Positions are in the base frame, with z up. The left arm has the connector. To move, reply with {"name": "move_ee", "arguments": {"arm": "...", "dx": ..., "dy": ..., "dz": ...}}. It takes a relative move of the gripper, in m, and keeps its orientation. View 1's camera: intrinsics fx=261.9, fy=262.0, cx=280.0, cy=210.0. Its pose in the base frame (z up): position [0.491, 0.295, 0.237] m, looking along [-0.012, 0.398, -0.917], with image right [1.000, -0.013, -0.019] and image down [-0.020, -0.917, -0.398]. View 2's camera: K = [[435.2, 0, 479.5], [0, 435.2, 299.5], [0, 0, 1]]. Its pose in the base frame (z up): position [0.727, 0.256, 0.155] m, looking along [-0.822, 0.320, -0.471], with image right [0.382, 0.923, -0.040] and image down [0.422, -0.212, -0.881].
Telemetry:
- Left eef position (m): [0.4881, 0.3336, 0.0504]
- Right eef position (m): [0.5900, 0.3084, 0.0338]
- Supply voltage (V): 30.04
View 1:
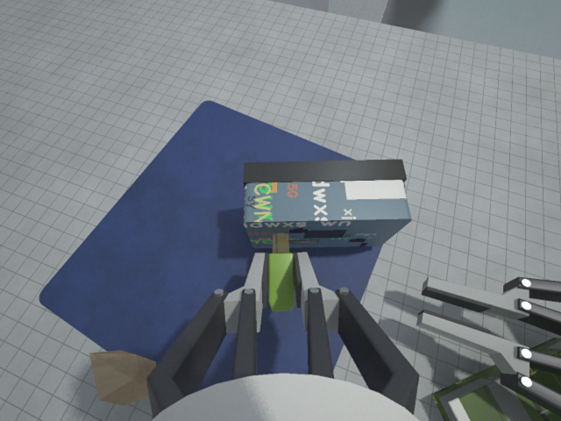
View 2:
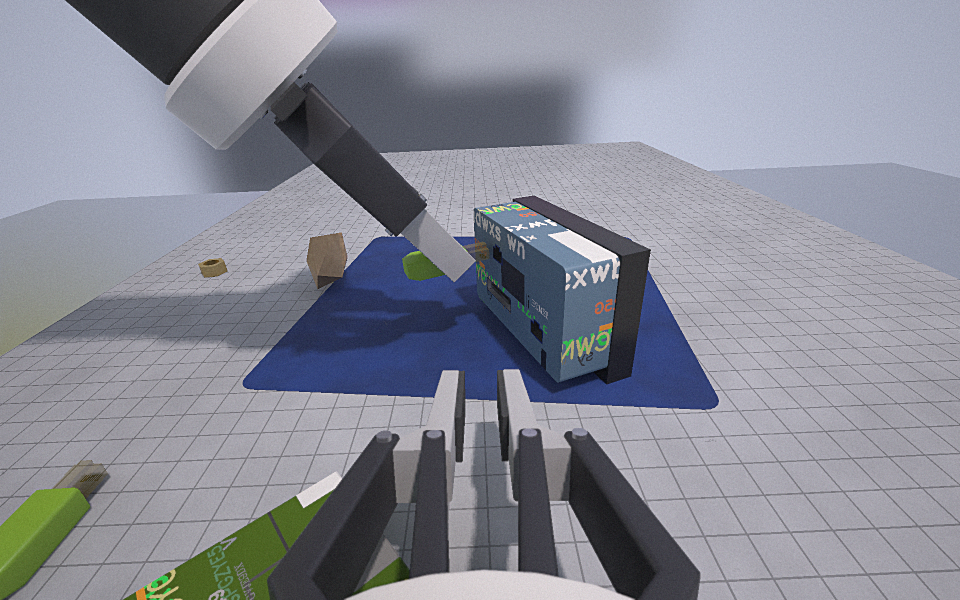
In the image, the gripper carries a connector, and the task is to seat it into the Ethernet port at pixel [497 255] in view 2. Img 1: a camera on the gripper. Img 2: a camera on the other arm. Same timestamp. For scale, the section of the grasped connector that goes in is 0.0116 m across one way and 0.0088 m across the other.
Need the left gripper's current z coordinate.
0.0504
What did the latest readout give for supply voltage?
30.04 V
